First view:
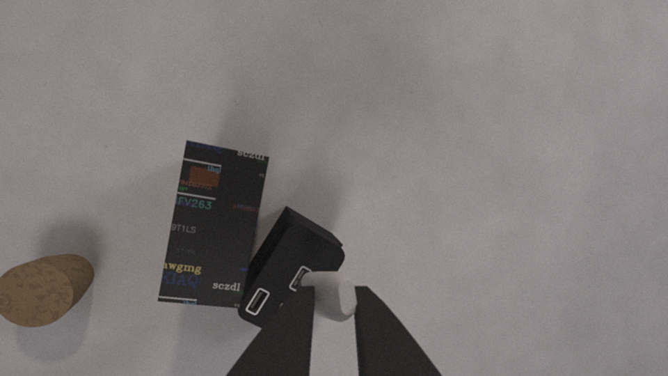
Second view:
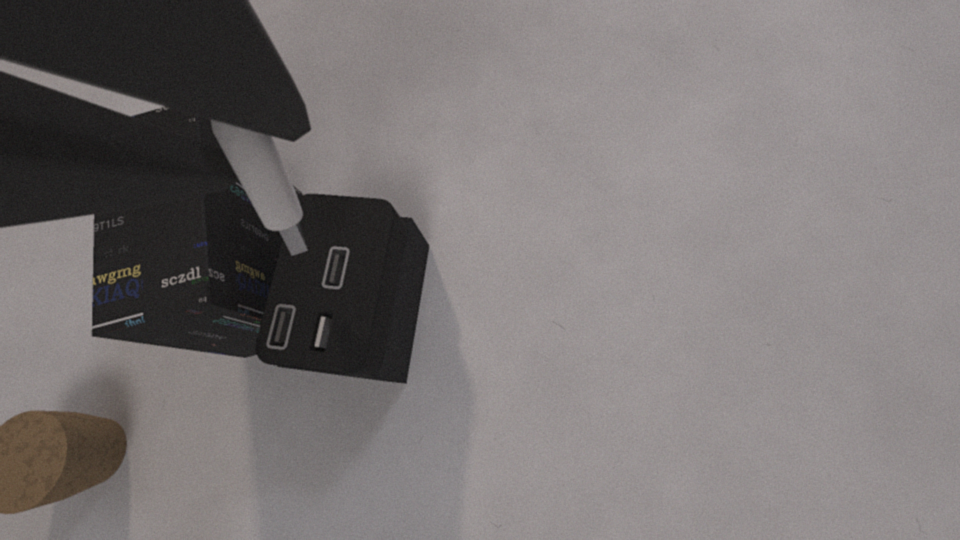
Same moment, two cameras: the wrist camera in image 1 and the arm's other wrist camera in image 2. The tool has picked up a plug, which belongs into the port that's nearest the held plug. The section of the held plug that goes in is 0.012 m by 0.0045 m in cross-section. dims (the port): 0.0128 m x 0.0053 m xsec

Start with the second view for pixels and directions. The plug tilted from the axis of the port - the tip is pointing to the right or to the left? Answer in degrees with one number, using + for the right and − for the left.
-5
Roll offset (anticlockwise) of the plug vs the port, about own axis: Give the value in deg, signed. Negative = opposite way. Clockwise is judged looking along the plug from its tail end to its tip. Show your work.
Across its tip, its midline runs from [287, 242] to [303, 236]
Matched to the port, that would run from [288, 238] to [303, 240]
So it's rolled about 35° anticlockwise
=> 35
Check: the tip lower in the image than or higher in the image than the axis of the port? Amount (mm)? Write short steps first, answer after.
Tip at [295, 239], port at [335, 267]
Gap along the axis ≈ 22.3 mm
Pushed straight in, it lands at [328, 262]
Its miss has a component of 5.5 px toward the top of the picture
Scale that way ≈ 2.88 px/mm
Offset = 5.5 / 2.88 = 1.9 mm
=> 1.9 mm higher
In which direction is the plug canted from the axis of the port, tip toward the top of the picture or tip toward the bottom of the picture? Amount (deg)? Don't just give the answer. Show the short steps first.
Tip at [295, 239]
30 mm back along its center line: [253, 151]
If it were straight, that would be at [227, 192]
The difference has a component of 46.5 px toward the top of the picture
At about 4.02 px/mm, that's 46.5 / 4.02 = 11.6 mm
Its tail end leans asin(11.6 / 30) = 23° that way, so its tip points toward the bottom of the picture
=> 23 deg down
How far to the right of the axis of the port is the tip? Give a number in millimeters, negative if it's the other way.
-2.6
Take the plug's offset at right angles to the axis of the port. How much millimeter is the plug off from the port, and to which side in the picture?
2.6 mm to the left
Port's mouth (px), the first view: [300, 279]
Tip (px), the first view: [302, 290]
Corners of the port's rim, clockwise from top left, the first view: [302, 267], [310, 271], [298, 291], [290, 286]
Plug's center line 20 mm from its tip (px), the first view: [319, 293]
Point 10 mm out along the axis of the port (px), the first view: [302, 286]
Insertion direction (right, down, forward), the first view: [-0.22, -0.08, 0.97]
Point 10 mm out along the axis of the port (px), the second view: [322, 258]
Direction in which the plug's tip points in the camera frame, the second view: [0.00, 0.63, 0.78]
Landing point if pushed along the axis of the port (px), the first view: [297, 274]
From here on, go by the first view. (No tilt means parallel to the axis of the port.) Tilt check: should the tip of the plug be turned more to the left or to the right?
right
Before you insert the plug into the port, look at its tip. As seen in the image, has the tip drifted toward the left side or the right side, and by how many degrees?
The left side, 19 degrees
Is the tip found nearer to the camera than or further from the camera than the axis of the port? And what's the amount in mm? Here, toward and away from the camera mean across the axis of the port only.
3.1 mm nearer
